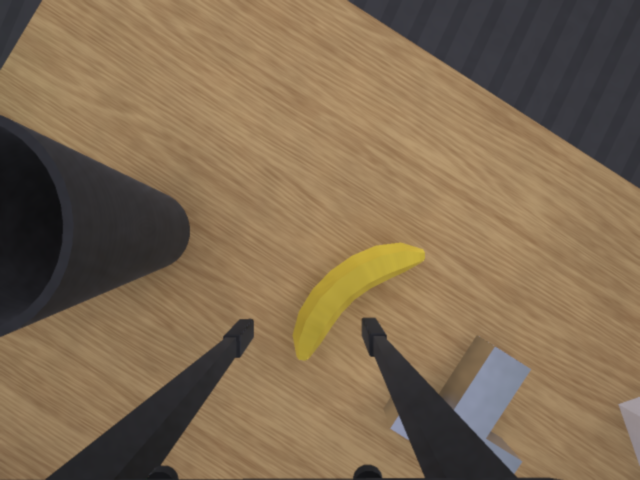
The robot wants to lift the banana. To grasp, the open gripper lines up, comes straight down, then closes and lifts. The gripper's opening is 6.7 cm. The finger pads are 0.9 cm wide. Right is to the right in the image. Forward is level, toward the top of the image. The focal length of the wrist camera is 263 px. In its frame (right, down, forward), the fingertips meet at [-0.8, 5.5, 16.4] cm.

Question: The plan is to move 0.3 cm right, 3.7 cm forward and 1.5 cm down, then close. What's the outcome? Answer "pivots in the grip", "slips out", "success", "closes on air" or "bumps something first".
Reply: bumps something first

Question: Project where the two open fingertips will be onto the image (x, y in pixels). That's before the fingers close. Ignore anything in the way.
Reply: [263, 266] and [362, 265]
